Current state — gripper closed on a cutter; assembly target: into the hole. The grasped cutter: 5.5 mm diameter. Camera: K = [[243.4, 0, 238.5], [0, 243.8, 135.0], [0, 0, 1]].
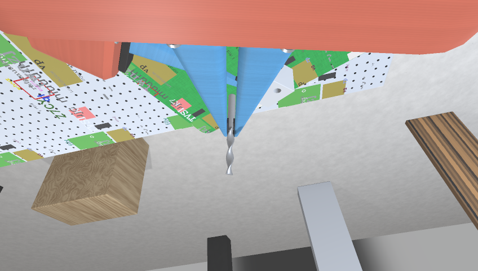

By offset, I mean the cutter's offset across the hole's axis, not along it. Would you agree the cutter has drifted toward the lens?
No

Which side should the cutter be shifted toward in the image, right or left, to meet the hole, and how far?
Right, 34.2 mm

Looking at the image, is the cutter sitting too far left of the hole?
Yes
